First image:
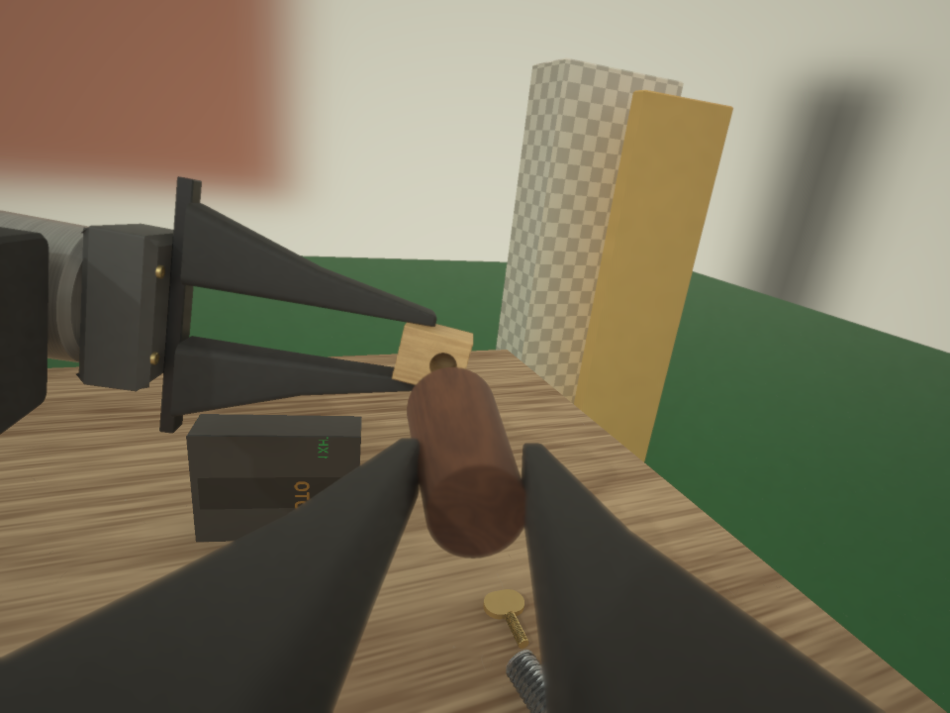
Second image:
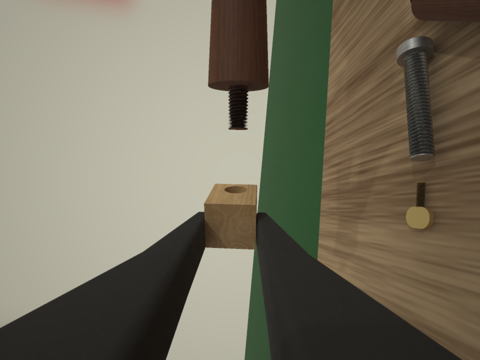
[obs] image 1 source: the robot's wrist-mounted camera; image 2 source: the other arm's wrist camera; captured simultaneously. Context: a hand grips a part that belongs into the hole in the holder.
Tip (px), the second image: (238,129)
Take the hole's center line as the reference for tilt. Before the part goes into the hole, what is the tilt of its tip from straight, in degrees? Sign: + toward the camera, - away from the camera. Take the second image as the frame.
+7.5°
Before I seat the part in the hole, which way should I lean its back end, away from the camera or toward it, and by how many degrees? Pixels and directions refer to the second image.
Toward the camera, by 7.5 degrees.
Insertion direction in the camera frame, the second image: [0.00, 0.96, 0.28]
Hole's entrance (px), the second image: (235,189)
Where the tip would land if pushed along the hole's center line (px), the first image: (450,370)
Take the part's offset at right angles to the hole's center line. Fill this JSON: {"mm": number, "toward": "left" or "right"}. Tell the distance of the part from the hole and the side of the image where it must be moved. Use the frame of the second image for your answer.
{"mm": 1.2, "toward": "left"}
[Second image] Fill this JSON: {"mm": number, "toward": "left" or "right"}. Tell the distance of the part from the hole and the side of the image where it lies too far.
{"mm": 1.2, "toward": "right"}
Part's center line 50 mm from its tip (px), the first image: (461,447)
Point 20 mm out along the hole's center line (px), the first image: (440,378)
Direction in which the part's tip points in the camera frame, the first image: [-0.13, -0.25, 0.96]
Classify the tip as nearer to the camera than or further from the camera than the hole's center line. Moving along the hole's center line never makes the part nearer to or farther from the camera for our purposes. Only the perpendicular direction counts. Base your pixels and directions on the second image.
Further
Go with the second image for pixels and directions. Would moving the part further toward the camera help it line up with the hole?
Yes
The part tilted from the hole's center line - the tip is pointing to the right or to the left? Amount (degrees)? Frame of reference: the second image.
Left, 0.5°
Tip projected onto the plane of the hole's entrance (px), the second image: (238,187)
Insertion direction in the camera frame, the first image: [0.00, -0.22, 0.97]
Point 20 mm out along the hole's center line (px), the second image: (235,150)
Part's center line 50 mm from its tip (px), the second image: (238,19)
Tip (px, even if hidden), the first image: (446,390)
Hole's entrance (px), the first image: (443,366)
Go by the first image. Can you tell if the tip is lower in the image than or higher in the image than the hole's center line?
Lower
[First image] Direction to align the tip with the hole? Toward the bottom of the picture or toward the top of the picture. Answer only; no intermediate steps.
Up
